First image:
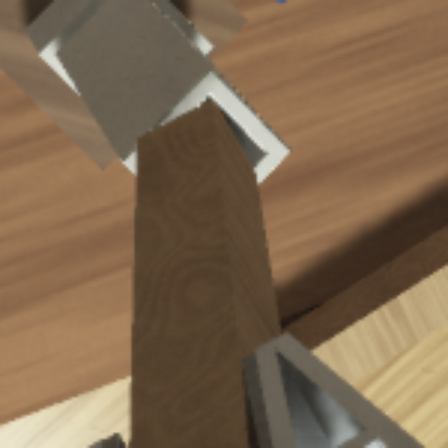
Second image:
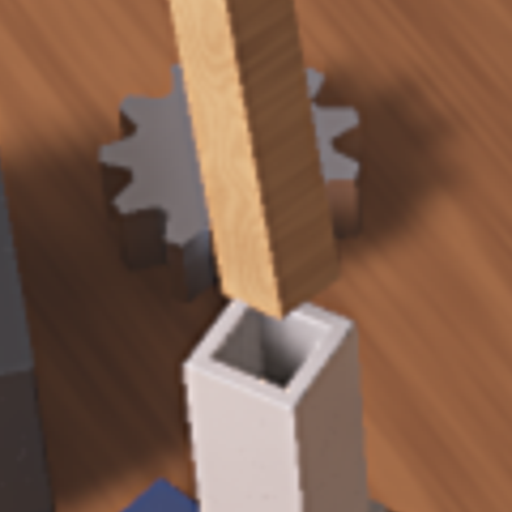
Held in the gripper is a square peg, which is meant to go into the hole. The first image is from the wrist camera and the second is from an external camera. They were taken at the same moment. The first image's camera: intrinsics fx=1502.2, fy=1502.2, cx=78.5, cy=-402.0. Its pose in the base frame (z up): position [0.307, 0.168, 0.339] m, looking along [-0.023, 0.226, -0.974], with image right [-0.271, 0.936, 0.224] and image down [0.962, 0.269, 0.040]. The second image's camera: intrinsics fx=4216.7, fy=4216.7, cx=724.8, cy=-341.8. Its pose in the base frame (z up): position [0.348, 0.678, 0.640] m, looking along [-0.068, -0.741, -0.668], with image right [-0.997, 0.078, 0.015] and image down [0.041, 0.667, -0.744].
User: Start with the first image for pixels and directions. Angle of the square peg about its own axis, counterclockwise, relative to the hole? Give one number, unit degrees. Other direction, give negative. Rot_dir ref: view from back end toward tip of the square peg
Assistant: -13
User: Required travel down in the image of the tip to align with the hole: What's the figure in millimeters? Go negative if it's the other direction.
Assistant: 3.5
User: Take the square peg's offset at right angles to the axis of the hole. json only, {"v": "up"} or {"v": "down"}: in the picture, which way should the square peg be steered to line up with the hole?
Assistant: {"v": "down"}
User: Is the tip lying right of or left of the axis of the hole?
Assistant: left
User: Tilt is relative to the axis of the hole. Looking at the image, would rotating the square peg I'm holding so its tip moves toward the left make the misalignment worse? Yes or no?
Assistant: No
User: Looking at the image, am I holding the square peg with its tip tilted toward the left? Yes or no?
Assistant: No
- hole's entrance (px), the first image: (208, 155)
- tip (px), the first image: (196, 155)
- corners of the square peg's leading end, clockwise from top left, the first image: (136, 138), (213, 97), (256, 172), (180, 213)
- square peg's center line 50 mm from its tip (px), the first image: (209, 343)
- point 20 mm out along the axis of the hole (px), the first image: (252, 213)
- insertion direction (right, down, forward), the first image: [-0.22, -0.04, 0.97]
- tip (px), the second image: (282, 285)
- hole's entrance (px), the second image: (270, 342)
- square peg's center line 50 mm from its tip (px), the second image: (233, 11)
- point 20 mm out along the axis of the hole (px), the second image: (263, 258)
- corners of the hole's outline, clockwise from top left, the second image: (256, 298), (328, 328), (285, 387), (212, 357)
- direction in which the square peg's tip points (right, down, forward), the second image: [0.10, 0.88, 0.46]
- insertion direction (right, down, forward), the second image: [-0.02, 0.74, 0.67]
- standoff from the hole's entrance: 7.5 mm
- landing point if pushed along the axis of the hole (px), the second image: (285, 316)
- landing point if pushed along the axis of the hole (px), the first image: (181, 135)
